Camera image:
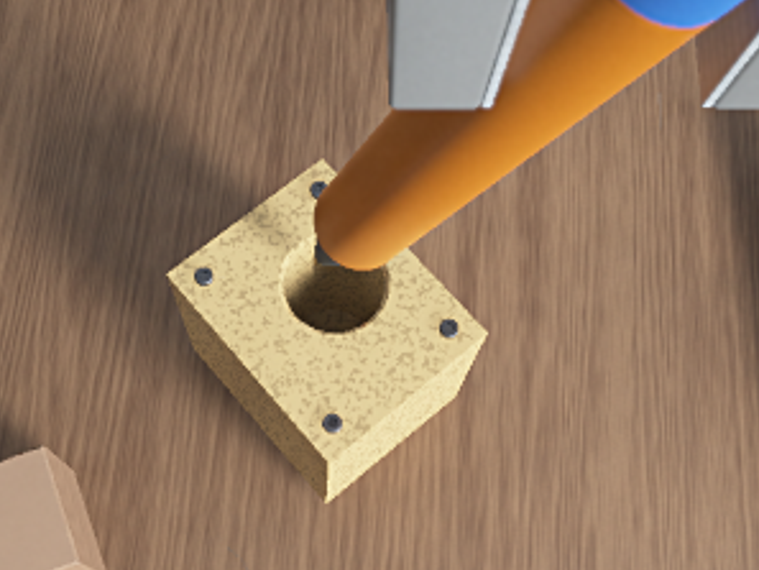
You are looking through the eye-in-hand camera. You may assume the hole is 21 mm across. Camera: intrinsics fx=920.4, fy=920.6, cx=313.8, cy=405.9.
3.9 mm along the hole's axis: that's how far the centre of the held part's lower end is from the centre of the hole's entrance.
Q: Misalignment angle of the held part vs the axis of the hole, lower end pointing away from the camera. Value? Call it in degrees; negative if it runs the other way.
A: +9
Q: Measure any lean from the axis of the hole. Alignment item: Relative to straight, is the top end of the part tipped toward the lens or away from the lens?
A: The top end is tipped 9° toward the lens.
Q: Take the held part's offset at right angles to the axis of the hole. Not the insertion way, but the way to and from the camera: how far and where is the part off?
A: 2.6 mm too far from the camera
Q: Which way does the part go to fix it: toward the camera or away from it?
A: Toward the camera, 2.6 mm.
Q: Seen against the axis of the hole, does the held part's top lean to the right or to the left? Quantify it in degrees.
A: 16 deg right
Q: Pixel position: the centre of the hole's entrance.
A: (334, 282)
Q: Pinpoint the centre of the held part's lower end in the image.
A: (316, 262)
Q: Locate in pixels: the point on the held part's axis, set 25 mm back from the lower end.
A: (356, 225)
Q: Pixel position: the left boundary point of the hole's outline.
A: (282, 281)
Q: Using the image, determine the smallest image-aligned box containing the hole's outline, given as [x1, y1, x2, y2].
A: [282, 236, 385, 331]
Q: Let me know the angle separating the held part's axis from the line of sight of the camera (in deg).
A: 22
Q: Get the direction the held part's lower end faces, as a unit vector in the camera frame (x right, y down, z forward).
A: [-0.28, 0.11, 0.95]
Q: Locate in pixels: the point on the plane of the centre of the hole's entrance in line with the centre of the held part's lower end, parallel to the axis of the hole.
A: (316, 270)
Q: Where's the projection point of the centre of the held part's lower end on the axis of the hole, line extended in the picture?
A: (334, 274)
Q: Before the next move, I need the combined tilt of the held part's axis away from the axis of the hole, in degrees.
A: 19
